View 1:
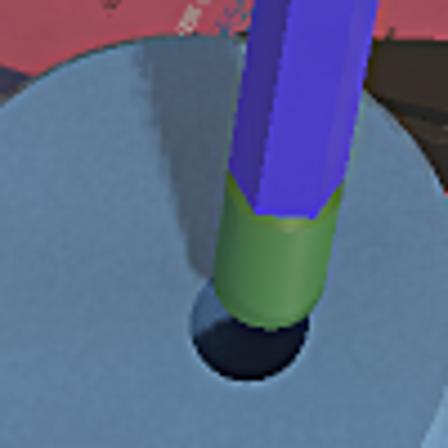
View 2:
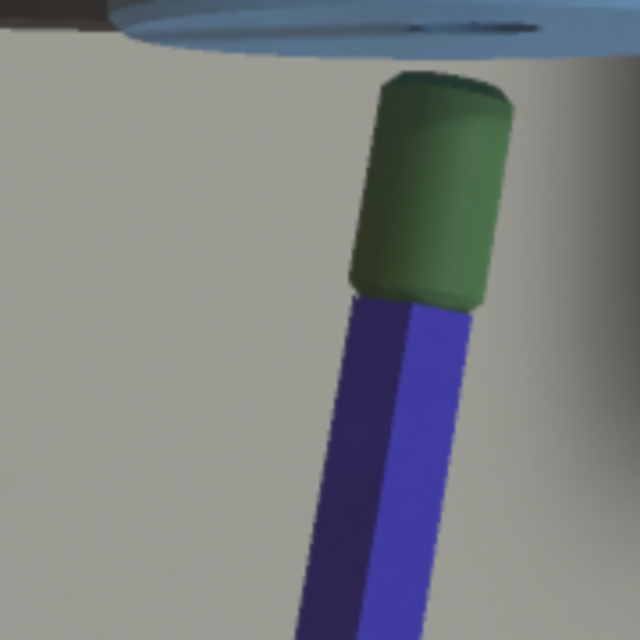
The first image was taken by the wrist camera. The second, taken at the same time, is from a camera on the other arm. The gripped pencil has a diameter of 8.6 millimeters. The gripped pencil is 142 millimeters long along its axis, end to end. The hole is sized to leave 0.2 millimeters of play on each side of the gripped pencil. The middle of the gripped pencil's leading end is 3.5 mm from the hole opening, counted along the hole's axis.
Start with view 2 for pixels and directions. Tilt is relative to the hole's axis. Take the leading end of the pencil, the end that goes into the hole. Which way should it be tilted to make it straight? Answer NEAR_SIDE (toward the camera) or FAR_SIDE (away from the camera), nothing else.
NEAR_SIDE
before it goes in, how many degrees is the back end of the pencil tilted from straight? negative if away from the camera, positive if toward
+5°
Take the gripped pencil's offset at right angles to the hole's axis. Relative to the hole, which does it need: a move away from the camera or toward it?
away
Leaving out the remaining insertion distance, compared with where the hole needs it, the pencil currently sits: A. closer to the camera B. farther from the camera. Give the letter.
A
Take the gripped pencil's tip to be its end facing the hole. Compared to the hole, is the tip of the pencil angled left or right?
Right.
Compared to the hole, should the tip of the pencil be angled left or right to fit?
Left.
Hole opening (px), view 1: (249, 321)
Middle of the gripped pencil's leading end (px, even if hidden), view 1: (267, 283)
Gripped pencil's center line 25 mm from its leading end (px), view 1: (302, 80)
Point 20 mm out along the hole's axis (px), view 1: (249, 205)
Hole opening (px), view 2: (473, 28)
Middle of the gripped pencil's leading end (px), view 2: (450, 82)
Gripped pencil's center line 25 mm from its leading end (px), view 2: (383, 485)
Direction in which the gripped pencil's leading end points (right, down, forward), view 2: [0.16, -0.96, 0.24]
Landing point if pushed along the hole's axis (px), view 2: (450, 26)
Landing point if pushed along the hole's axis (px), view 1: (267, 303)
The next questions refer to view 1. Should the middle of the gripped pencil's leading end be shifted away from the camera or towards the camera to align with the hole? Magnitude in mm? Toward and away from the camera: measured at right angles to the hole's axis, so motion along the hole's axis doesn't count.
Towards, 1 mm
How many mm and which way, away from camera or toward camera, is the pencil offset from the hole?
1 mm away from the camera.
